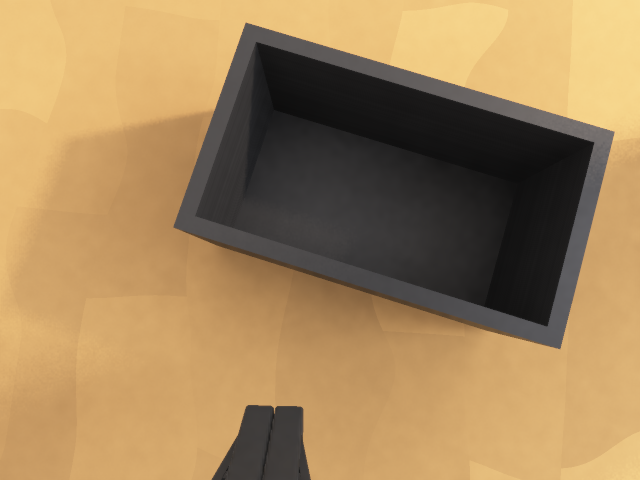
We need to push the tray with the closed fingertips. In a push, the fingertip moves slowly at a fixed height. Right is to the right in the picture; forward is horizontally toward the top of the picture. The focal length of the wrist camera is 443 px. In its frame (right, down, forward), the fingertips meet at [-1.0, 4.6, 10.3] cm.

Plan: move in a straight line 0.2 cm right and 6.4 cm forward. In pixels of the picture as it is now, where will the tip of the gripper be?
[284, 168]

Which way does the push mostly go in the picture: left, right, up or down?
up

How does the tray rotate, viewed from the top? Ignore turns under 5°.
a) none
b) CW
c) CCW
b
